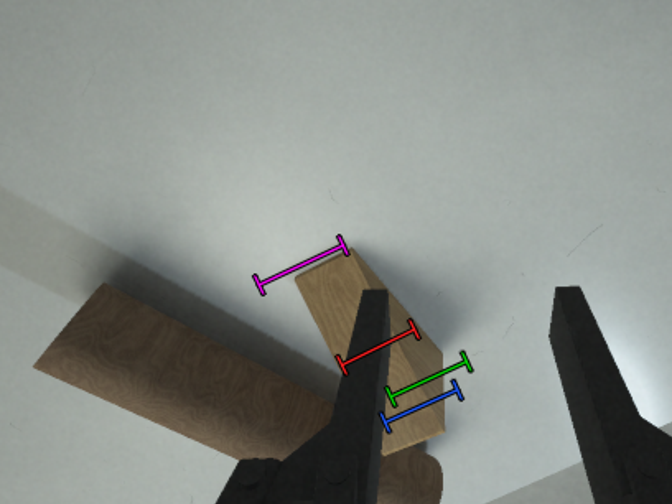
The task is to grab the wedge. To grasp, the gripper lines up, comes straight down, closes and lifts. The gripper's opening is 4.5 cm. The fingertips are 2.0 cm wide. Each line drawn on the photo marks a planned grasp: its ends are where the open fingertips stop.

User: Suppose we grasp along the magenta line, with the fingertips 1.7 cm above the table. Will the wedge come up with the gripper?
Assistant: No
